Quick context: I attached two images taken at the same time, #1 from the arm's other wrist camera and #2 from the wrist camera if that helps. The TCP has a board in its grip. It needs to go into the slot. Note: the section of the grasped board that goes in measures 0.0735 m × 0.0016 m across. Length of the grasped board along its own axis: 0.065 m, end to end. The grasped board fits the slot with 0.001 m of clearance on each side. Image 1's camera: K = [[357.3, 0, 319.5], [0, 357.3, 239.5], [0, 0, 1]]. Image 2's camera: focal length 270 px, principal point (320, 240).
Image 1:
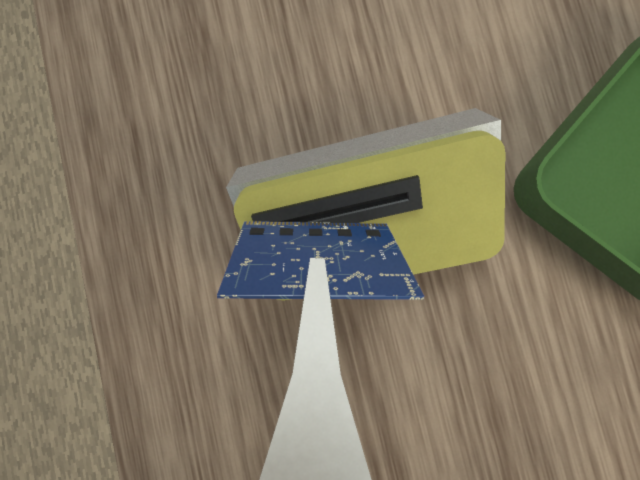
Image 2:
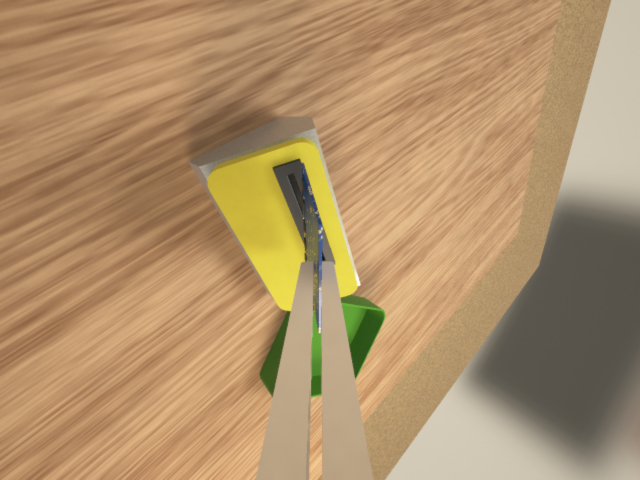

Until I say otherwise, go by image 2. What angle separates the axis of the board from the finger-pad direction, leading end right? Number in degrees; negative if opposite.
-9
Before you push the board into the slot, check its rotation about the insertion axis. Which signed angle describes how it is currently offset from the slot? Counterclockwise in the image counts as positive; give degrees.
-16°
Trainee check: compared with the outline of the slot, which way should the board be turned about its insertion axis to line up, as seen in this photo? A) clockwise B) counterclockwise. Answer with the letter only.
B
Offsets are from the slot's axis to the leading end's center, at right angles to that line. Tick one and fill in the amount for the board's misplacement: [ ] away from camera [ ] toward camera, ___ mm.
Toward camera, 11 mm
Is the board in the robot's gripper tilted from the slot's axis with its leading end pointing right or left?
Left
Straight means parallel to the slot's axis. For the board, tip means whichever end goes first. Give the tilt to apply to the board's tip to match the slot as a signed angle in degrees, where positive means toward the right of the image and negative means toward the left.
+4°
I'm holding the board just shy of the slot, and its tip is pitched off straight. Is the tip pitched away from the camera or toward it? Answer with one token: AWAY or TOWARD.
TOWARD
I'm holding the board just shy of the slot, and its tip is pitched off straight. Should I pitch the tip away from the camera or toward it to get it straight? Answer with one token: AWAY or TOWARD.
AWAY
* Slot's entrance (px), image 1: (336, 212)
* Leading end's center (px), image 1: (316, 223)
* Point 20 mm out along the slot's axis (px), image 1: (338, 230)
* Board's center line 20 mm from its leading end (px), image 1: (317, 241)
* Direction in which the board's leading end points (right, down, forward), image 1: [-0.04, -0.44, 0.90]
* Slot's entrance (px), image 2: (308, 222)
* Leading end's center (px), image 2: (304, 215)
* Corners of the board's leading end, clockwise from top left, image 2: (301, 164), (303, 164), (306, 255), (304, 255)
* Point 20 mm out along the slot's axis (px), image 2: (310, 239)
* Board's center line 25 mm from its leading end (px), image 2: (309, 238)
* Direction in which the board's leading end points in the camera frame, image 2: [-0.16, -0.60, 0.78]
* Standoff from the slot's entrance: 8 mm
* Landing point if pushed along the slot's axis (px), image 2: (303, 209)
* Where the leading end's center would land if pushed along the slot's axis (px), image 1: (316, 216)
